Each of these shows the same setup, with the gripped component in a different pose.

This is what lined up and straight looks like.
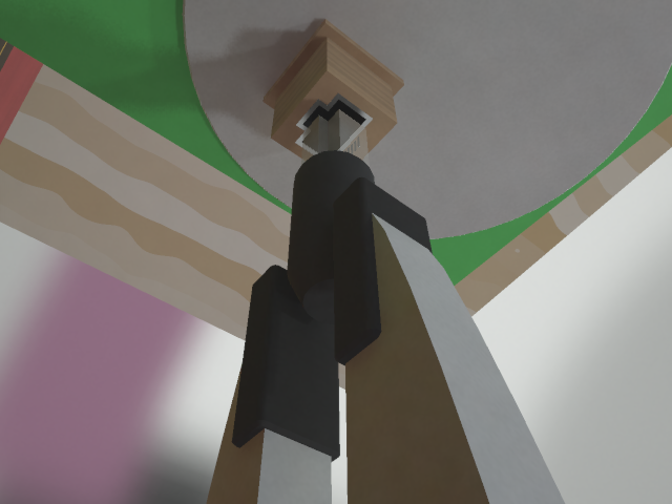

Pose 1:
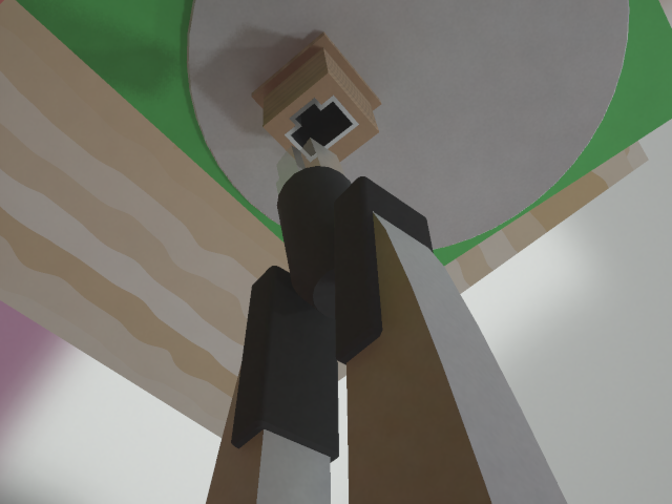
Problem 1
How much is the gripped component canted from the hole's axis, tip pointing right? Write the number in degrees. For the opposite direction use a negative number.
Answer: -5
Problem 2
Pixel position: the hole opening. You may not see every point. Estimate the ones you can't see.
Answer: (321, 129)

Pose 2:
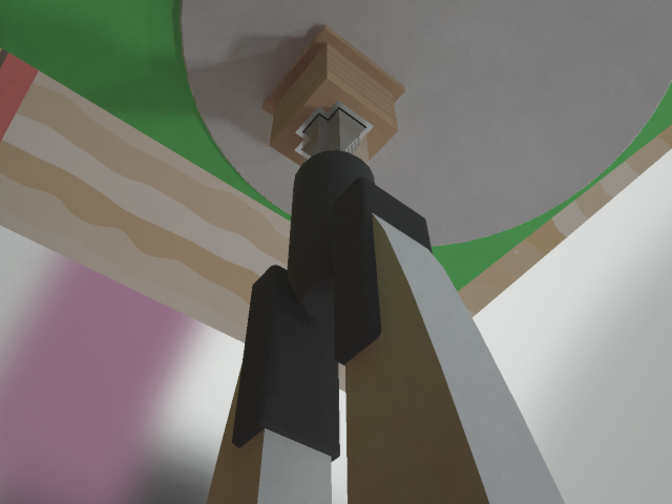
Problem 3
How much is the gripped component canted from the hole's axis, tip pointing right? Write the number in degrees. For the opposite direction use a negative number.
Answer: 0
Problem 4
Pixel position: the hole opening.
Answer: (333, 138)

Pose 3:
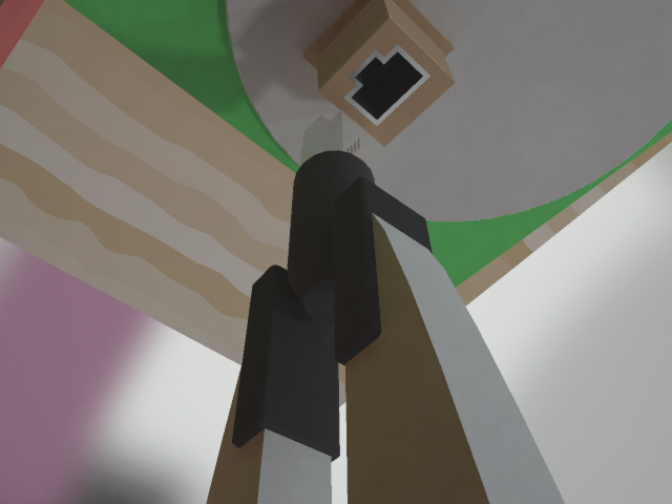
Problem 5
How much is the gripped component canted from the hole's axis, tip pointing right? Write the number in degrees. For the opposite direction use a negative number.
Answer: 2
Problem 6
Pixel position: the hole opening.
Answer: (386, 86)

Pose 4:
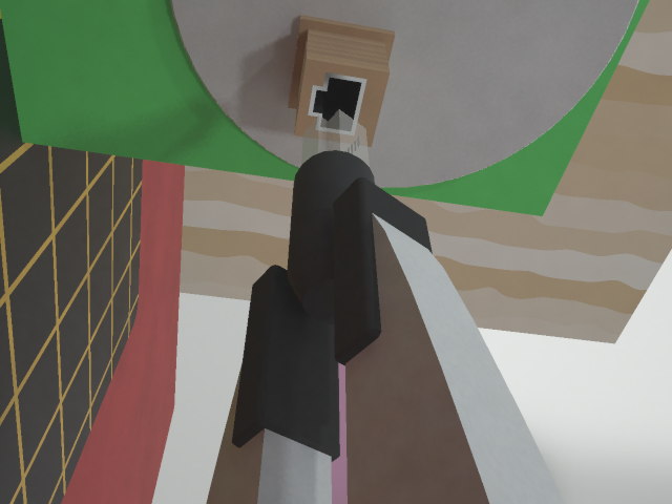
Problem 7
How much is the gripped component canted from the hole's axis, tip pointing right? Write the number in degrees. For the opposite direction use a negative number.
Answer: 0
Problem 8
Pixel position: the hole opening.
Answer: (340, 105)

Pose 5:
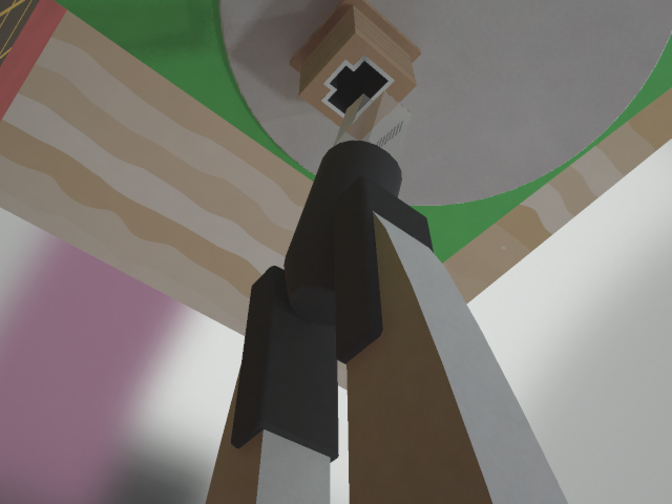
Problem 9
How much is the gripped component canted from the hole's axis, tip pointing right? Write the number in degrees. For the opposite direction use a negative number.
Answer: 15
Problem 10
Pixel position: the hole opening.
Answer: (357, 90)

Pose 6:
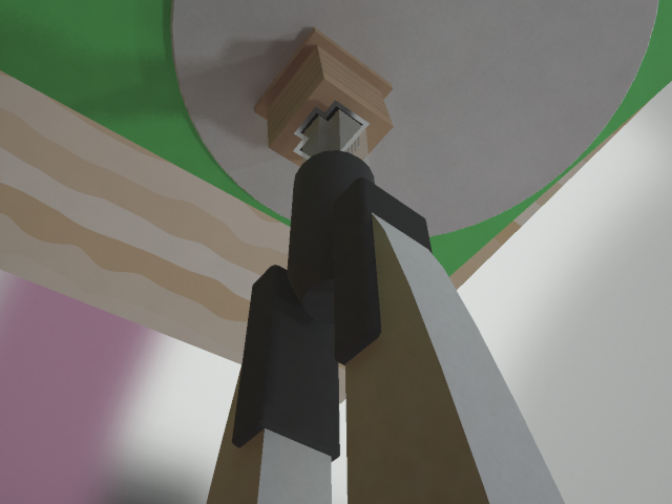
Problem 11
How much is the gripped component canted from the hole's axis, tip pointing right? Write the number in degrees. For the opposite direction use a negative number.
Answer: 6
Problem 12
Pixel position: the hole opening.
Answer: (331, 137)

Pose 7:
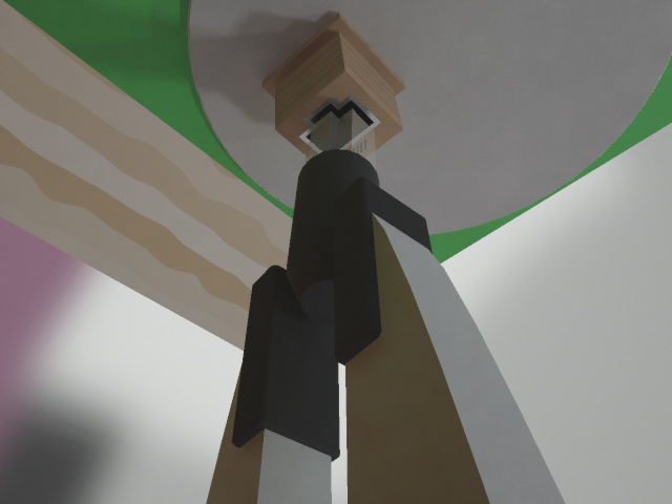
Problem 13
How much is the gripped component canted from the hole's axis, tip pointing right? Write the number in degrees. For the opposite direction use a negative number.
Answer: 5
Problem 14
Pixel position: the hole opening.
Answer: (339, 129)
